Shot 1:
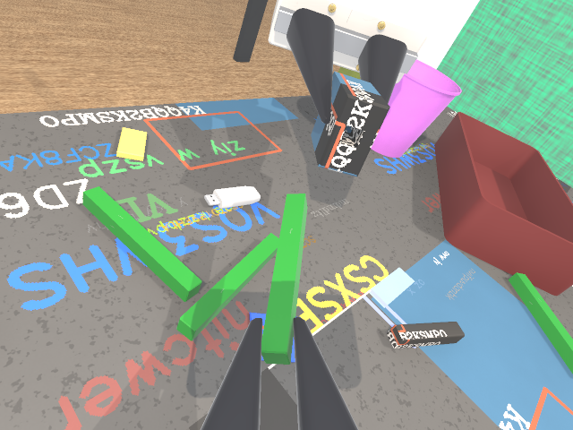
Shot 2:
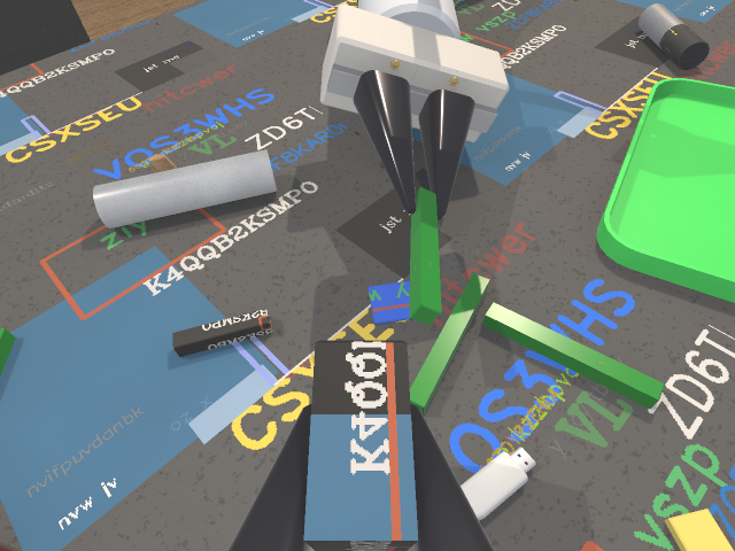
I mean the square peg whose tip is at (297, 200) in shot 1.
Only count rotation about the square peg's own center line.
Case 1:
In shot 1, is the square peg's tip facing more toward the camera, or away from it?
Away
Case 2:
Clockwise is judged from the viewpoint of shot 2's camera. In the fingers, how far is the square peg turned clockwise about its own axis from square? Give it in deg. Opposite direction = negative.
9
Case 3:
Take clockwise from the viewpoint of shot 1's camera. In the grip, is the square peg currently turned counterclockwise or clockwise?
Counterclockwise
